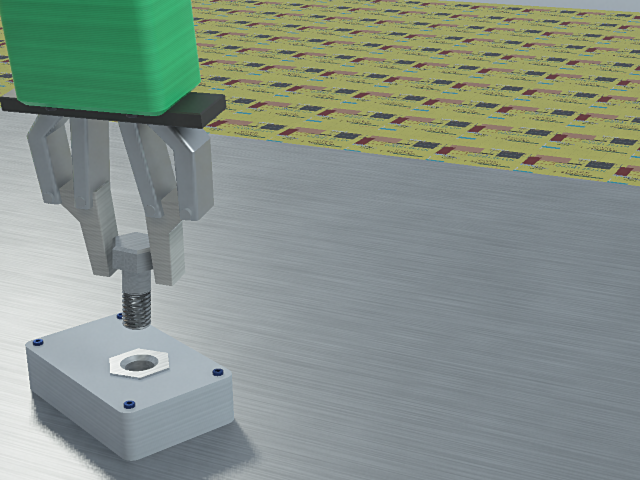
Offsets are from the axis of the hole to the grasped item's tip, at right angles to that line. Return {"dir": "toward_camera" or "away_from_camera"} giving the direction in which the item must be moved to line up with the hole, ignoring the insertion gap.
{"dir": "away_from_camera"}

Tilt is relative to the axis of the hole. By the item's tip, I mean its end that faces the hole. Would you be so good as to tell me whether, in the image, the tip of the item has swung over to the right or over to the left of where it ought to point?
It has swung 4° over to the left.

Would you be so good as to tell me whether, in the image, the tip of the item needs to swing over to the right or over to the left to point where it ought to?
It needs to swing 4° over to the right.

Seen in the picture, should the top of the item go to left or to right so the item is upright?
left

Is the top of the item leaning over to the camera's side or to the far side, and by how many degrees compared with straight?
To the camera's side, 3 degrees.
